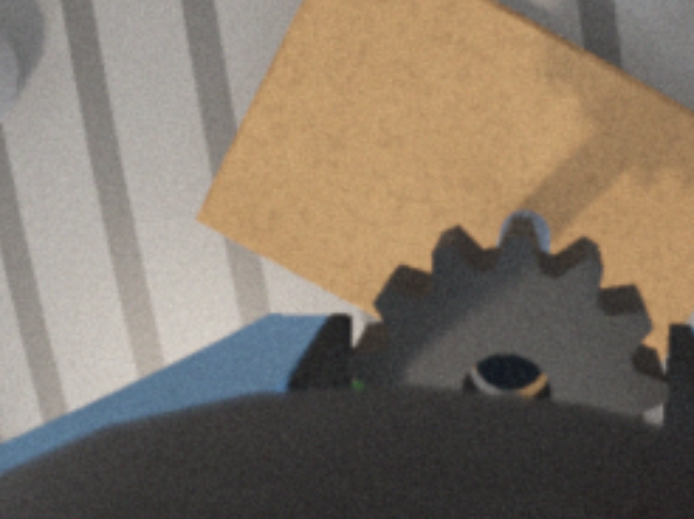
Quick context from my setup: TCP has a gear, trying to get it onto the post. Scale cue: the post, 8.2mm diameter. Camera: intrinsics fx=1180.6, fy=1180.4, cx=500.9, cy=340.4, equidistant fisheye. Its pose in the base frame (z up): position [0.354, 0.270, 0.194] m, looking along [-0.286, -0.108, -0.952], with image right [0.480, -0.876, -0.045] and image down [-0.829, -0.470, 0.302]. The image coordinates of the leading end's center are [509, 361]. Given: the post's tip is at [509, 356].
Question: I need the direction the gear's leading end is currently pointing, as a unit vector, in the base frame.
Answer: [-0.04, -0.01, -1.00]

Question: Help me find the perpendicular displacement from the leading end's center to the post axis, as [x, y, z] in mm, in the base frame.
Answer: [0.2, 0.2, 0.0]

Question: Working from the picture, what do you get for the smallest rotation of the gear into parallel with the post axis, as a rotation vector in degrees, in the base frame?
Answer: [1, -2, 0]

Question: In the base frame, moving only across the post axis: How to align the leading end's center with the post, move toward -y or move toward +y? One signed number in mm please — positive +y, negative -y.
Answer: 0.2

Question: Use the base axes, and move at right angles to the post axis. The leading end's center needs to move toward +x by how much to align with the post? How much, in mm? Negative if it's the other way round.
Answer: 0.2

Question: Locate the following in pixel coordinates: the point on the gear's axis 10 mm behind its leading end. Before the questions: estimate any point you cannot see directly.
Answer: [506, 388]

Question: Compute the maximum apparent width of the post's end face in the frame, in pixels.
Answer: 73 px

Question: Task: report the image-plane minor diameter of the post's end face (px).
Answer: 69 px

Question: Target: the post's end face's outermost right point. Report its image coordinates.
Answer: [546, 361]

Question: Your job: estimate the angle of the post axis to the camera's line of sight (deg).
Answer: 19°

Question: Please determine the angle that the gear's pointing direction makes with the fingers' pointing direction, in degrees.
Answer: 3°

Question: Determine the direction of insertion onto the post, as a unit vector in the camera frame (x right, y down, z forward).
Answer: [0.05, -0.30, 0.95]

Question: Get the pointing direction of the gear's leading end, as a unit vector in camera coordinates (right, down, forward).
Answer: [0.04, -0.26, 0.97]

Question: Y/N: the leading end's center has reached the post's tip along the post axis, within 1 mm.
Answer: yes

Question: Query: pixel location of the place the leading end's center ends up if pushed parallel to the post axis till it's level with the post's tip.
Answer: [510, 359]

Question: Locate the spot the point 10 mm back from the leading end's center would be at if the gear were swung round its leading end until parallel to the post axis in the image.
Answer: [506, 392]
